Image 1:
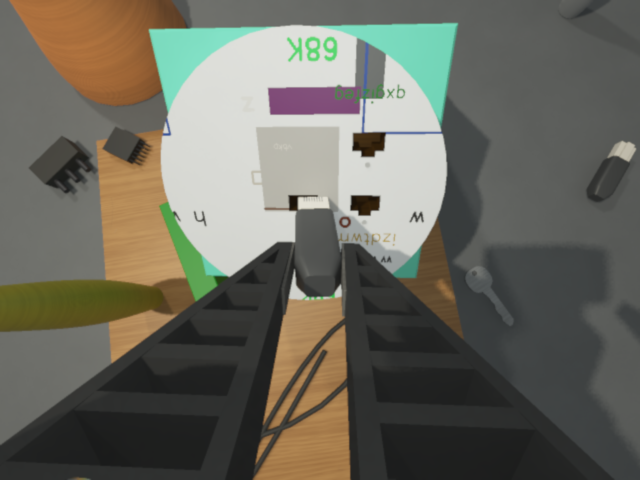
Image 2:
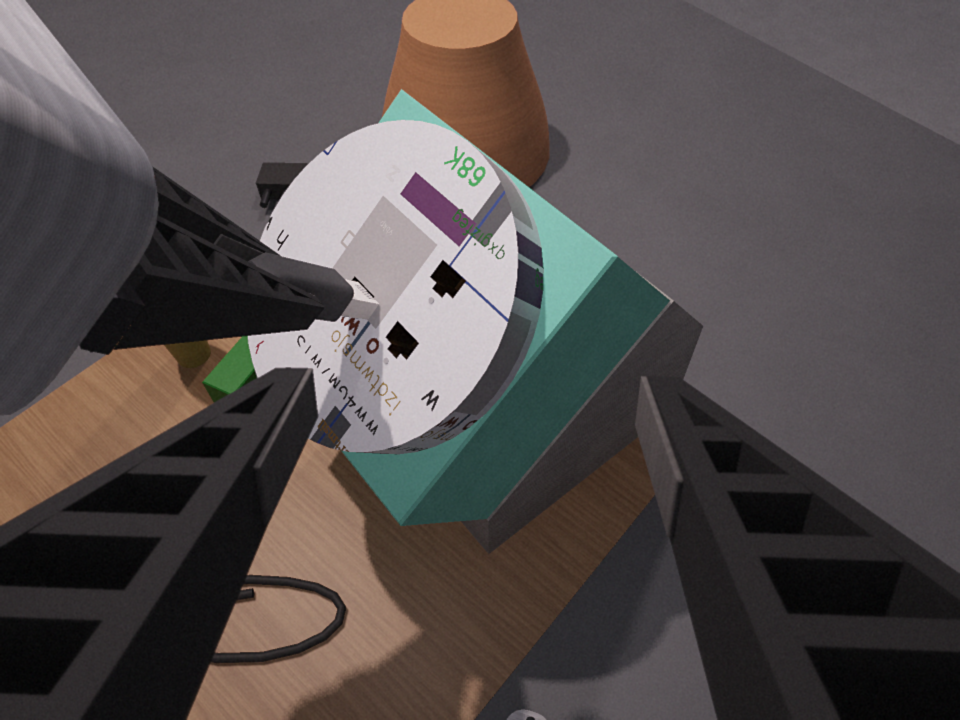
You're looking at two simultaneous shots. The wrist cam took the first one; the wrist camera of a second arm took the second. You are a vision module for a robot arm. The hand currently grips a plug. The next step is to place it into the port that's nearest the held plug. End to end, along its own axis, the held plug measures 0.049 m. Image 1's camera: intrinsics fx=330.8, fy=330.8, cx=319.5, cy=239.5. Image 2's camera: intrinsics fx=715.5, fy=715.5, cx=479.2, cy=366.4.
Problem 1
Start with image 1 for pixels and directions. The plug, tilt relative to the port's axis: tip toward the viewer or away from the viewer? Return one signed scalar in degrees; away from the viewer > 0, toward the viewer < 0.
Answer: -3
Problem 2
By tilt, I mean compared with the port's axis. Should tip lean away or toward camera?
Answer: away
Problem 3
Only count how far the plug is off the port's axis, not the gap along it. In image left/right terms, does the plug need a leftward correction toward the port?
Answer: Yes
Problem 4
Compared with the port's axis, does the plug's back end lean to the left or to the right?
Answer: Right
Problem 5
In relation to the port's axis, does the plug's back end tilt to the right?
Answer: Yes
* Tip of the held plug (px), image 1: x=312, y=204
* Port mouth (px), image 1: x=303, y=203
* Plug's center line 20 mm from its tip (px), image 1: x=315, y=230
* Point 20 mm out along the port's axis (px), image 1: x=298, y=226
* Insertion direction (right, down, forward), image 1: [0.04, -0.51, 0.86]
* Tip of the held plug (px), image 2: x=363, y=300
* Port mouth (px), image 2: x=358, y=294
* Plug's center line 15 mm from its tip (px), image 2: x=333, y=295
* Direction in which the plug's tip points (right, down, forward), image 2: [0.47, 0.03, 0.88]
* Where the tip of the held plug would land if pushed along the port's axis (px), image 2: x=365, y=301
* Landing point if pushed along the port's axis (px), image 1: x=313, y=203
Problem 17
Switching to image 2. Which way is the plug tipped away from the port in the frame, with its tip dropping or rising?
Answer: rising
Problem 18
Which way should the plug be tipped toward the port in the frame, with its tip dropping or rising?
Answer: dropping
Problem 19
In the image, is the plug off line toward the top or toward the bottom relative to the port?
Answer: Toward the bottom
